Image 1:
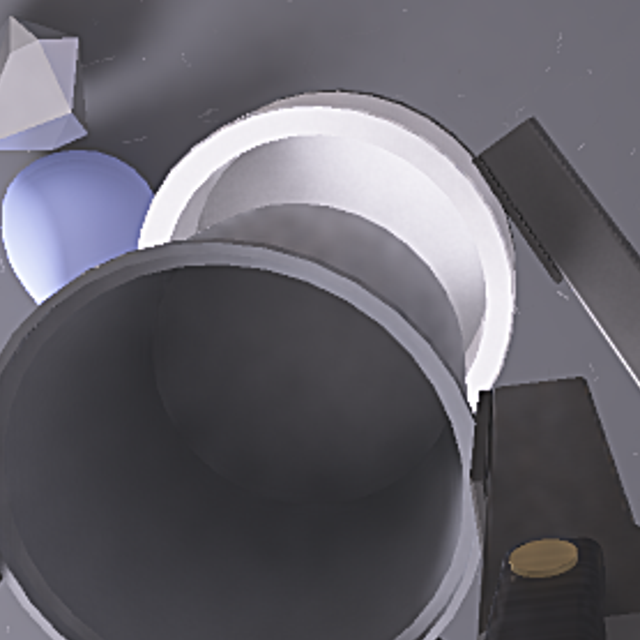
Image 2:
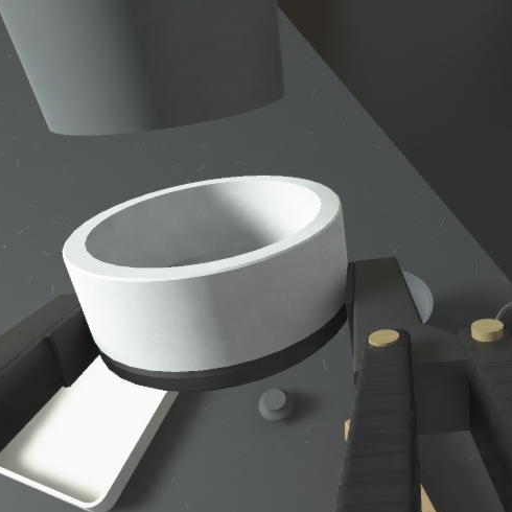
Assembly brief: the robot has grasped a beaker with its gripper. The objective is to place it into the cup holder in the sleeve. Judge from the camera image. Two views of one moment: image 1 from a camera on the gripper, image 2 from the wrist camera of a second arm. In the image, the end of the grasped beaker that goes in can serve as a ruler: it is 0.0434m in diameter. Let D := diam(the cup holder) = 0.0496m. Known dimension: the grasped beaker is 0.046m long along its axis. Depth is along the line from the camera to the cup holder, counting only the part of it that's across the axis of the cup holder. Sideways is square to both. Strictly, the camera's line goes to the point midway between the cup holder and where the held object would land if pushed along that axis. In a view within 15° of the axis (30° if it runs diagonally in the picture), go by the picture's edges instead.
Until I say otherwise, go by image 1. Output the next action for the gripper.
It's lined up and straight, so slide it straight in.
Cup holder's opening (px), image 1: (325, 300)
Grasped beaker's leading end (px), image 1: (306, 362)
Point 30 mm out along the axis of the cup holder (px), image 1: (290, 357)
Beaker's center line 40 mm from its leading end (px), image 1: (244, 475)
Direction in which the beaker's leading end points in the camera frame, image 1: [-0.01, -0.36, 0.93]
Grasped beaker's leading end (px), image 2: (171, 107)
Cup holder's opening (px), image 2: (206, 216)
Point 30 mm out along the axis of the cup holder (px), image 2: (172, 67)
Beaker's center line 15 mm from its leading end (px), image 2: (150, 19)
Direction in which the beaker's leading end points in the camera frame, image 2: [0.10, 0.87, 0.48]
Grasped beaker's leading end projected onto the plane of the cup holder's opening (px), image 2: (199, 221)
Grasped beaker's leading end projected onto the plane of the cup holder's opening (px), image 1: (331, 318)
